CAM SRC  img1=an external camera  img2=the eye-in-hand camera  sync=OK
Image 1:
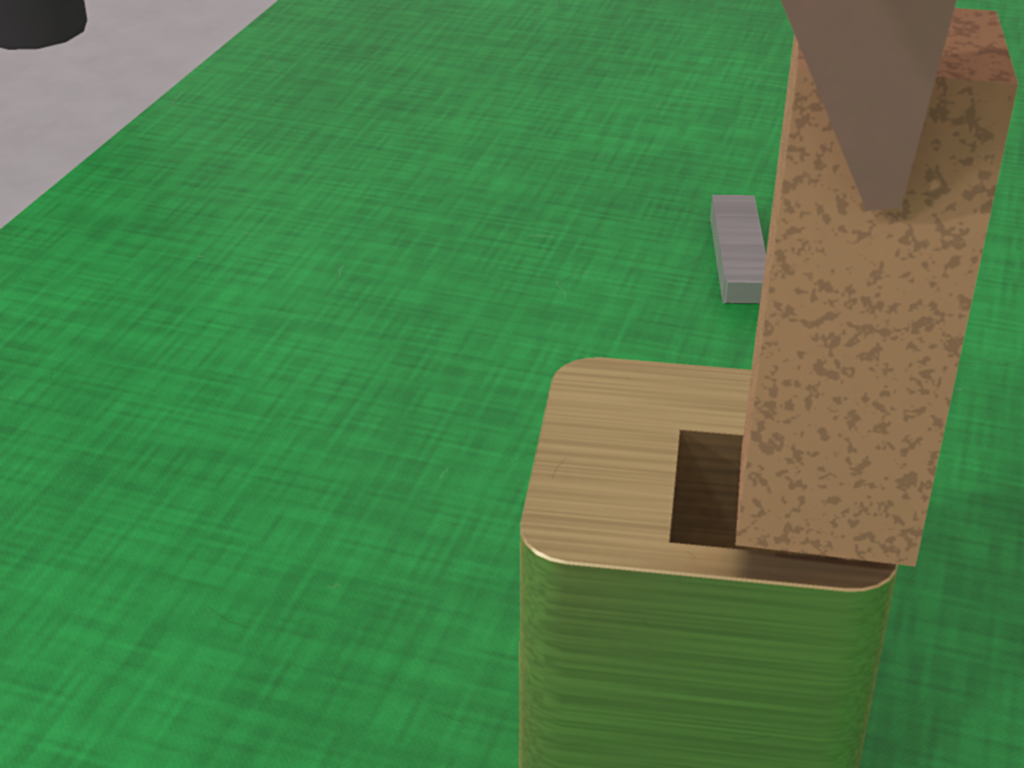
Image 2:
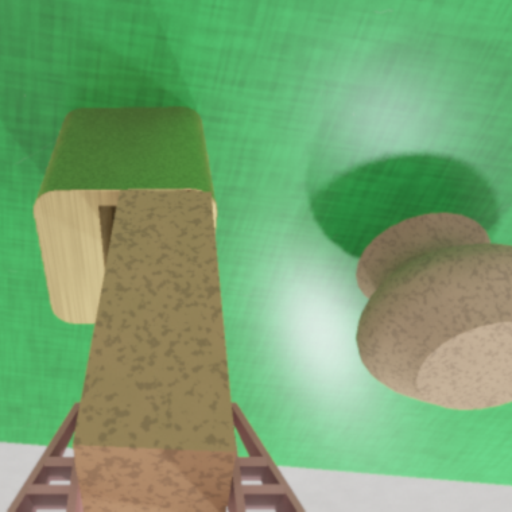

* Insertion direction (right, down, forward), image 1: [0.00, 0.82, 0.58]
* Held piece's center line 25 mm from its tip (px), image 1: (844, 382)
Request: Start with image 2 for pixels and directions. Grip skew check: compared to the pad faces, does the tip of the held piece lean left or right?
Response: Right
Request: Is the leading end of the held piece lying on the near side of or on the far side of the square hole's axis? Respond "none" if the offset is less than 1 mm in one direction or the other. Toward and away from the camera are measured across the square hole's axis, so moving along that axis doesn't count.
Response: Near side
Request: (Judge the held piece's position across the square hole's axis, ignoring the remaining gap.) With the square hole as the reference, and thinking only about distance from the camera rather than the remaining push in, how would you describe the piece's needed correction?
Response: Further from the camera
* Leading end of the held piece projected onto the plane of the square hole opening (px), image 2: (164, 220)
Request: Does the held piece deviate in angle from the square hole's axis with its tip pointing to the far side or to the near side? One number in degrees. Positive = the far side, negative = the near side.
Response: 1
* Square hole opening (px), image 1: (766, 491)
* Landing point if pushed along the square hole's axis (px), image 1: (821, 518)
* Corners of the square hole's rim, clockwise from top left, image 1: (679, 429), (855, 445), (862, 561), (668, 542)
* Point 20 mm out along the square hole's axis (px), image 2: (146, 282)
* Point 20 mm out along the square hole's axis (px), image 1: (777, 401)
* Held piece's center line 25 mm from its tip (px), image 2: (162, 278)
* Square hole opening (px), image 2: (147, 242)
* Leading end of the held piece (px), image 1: (824, 502)
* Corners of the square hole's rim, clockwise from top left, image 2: (98, 205), (195, 204), (192, 275), (105, 276)
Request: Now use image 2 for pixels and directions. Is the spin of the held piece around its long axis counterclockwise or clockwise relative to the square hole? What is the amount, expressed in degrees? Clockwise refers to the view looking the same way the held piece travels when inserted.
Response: Clockwise, 1 degree
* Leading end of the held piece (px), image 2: (164, 227)
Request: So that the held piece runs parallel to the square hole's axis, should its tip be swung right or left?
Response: Left
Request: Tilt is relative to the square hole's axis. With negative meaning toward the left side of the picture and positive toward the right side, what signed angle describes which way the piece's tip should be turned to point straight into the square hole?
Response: -2°
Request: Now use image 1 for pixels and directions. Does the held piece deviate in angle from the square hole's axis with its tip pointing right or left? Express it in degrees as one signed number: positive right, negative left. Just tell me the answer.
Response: -1
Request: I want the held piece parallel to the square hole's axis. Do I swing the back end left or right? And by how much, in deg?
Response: Left, 1 degree
